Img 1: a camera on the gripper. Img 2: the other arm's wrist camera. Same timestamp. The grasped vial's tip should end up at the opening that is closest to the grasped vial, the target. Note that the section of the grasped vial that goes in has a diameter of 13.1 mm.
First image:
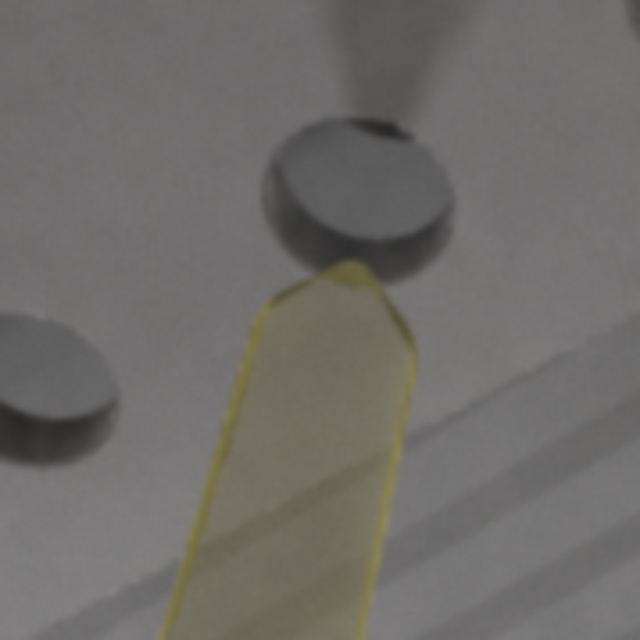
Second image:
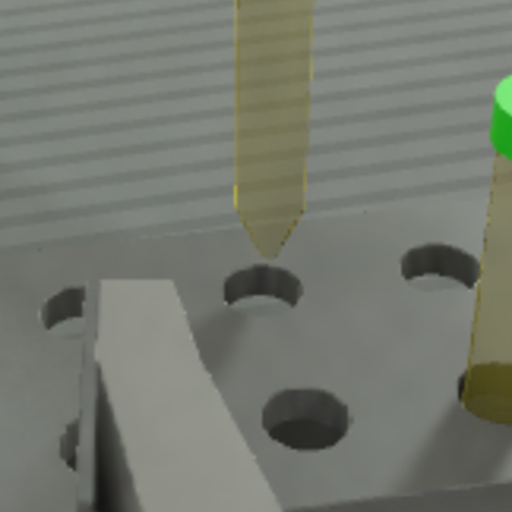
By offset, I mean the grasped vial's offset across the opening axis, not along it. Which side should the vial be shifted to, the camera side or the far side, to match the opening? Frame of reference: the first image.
The camera side, 3 mm.
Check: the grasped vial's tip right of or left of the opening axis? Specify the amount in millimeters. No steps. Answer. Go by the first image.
Right, 1 mm
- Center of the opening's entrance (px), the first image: [359, 202]
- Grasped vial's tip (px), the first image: [352, 278]
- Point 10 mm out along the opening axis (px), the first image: [343, 262]
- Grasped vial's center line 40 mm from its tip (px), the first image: [281, 563]
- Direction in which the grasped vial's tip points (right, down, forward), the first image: [0.01, -0.61, 0.79]
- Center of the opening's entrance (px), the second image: [261, 289]
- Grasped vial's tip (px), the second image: [268, 254]
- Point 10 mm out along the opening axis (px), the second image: [262, 249]
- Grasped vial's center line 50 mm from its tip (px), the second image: [274, 26]
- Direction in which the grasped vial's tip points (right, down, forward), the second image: [0.05, 0.80, 0.59]
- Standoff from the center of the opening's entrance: 6 mm
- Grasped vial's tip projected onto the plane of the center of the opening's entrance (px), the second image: [267, 279]
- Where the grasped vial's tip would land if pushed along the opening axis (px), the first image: [361, 240]
